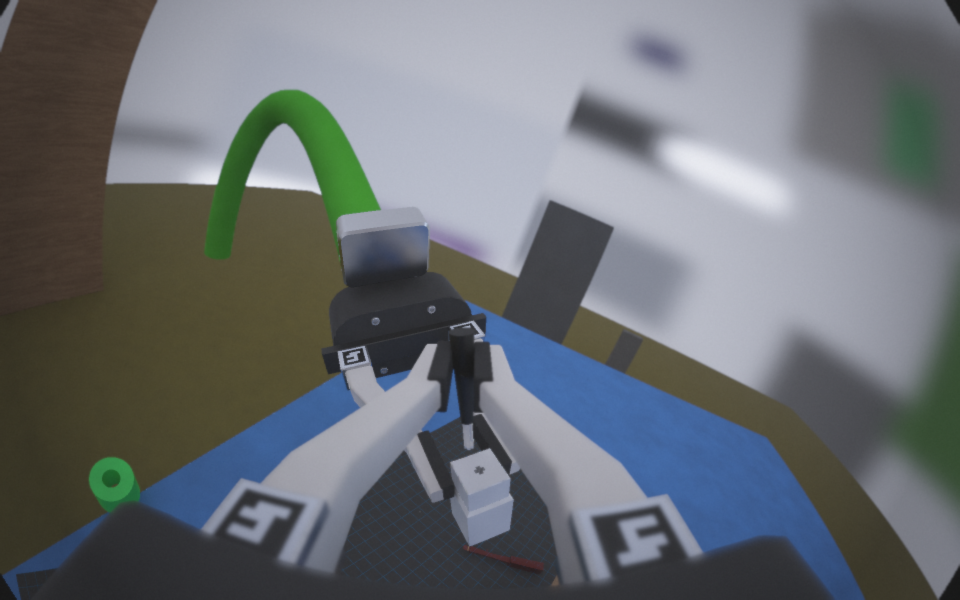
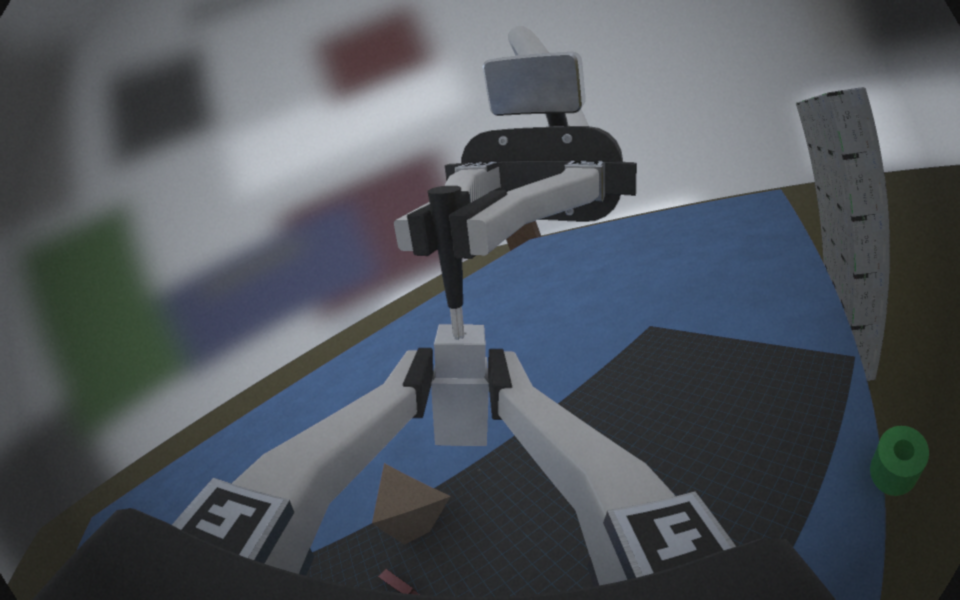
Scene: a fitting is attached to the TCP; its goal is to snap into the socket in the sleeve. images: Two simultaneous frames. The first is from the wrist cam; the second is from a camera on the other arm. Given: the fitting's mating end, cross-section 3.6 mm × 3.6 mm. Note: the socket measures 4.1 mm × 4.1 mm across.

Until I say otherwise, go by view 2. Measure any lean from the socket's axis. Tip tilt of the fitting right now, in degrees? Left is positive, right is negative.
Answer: -5°
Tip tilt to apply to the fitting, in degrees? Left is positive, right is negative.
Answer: +5°
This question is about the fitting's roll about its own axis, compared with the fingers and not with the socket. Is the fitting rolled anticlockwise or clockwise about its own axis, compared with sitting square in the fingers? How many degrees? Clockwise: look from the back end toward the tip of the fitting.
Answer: Hard to tell from this view: somewhere between 24° clockwise and 6° anticlockwise. I'd look again from closer, or from another side.
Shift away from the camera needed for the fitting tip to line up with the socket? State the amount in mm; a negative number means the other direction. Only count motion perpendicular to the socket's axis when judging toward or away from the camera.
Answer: 10
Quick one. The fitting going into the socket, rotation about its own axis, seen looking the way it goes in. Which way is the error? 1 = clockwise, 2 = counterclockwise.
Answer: 1
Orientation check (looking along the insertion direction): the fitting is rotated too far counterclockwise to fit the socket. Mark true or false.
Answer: False
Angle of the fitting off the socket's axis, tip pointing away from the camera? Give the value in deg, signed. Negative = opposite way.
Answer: 13
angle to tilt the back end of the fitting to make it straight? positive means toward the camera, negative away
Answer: -13°
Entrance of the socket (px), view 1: [479, 470]
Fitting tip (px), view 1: [469, 447]
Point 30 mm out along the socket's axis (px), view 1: [478, 416]
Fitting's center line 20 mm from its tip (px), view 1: [466, 404]
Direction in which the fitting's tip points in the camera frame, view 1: [0.04, 0.98, 0.19]
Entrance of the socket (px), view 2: [460, 333]
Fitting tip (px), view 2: [458, 336]
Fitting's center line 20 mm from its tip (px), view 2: [453, 283]
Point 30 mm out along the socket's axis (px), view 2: [460, 250]
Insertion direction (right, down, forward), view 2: [-0.01, 0.95, 0.30]
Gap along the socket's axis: 3 mm
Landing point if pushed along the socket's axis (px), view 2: [459, 345]
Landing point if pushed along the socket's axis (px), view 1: [469, 452]
